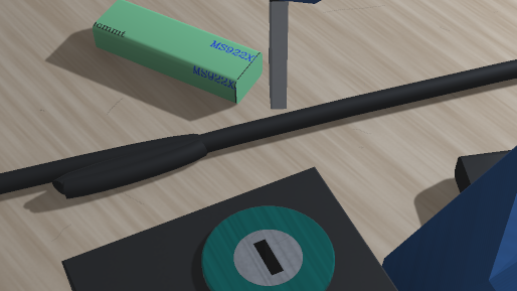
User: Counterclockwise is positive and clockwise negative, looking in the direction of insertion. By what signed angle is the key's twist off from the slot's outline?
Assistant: -22°
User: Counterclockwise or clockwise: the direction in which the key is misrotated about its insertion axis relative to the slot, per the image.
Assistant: clockwise
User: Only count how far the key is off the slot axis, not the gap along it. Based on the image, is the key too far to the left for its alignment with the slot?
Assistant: No
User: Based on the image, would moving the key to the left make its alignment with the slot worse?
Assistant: No
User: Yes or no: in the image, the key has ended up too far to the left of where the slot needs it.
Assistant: No
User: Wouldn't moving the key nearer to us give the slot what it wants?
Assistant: Yes
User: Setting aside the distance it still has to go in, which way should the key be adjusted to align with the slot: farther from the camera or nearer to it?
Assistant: Nearer
